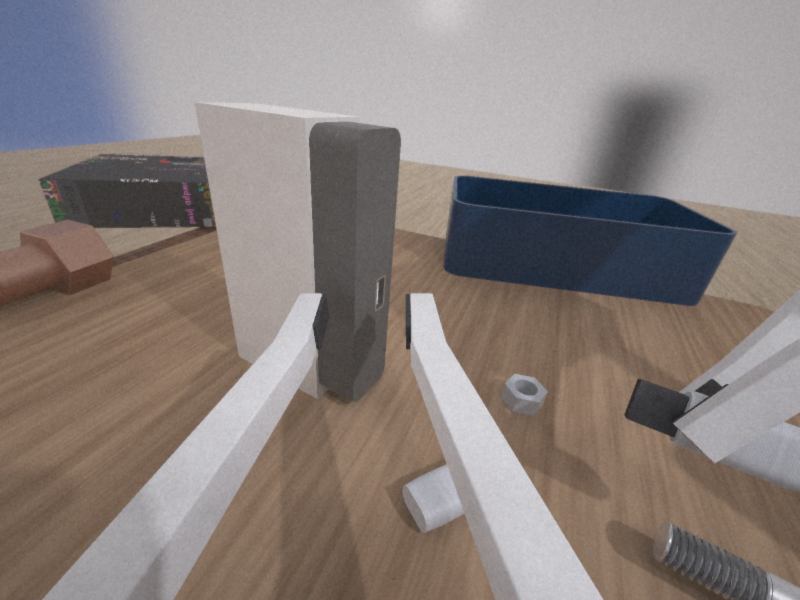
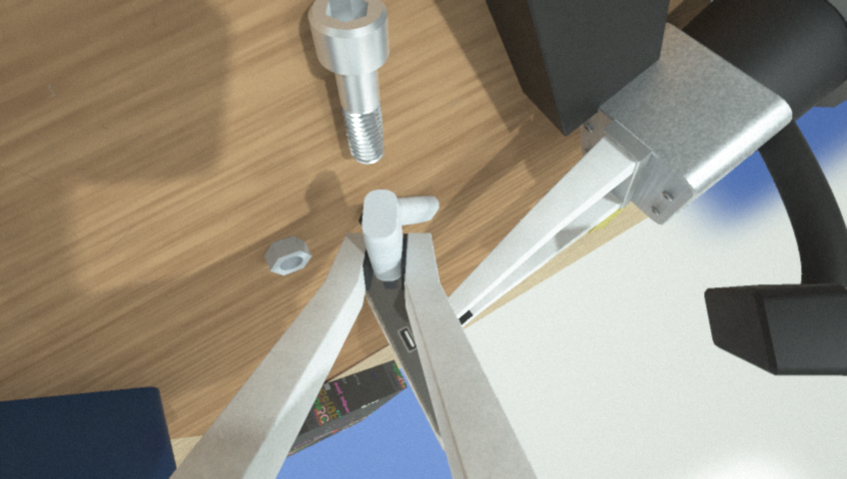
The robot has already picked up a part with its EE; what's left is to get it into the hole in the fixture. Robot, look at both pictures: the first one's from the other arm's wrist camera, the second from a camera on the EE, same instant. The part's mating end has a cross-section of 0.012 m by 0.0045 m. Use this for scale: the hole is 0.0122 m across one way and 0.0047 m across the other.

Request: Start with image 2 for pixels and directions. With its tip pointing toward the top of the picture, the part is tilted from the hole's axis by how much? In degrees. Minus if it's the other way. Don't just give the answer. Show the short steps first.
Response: Tip at [391, 273]
30 mm back along its center line: [383, 233]
If it were straight, that would be at [383, 233]
The difference has a component of 0.0 px toward the bottom of the picture
At about 3.14 px/mm, that's 0.0 / 3.14 = 0.0 mm
Its back end leans asin(0.0 / 30) = 0° that way
Answer: 0
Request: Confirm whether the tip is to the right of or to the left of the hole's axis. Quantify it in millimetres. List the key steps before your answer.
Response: Tip at [391, 273], hole at [408, 339]
Gap along the axis ≈ 87.5 mm
Pushed straight in, it lands at [403, 331]
Its miss has a component of 4.7 px left
Scale that way ≈ 1.8 px/mm
Offset = 4.7 / 1.8 = 2.6 mm
Answer: Left, 2.6 mm
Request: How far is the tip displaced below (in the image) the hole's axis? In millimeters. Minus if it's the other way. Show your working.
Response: Tip at [391, 273], hole at [408, 339]
Gap along the axis ≈ 87.5 mm
Pushed straight in, it lands at [403, 331]
Its miss has a component of 7.3 px toward the top of the picture
Scale that way ≈ 1.81 px/mm
Offset = 7.3 / 1.81 = 4.0 mm
Answer: -4.0
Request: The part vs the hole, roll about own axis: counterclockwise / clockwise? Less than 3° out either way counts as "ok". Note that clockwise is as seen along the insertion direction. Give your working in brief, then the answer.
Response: Across its tip, its midline runs from [385, 273] to [398, 273]
Matched to the hole, that would run from [386, 275] to [397, 270]
So it's rolled about 29° clockwise
Answer: Clockwise
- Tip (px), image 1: [632, 398]
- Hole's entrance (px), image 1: [380, 293]
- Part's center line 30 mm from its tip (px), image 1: [761, 446]
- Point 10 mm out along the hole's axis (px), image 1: [402, 301]
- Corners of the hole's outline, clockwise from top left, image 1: [377, 281], [384, 276], [382, 304], [376, 309]
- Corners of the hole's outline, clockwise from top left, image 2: [399, 331], [406, 327], [417, 346], [409, 351]
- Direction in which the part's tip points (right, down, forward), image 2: [0.00, 0.45, 0.89]
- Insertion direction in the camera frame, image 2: [0.00, 0.45, 0.89]
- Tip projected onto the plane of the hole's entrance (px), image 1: [379, 303]
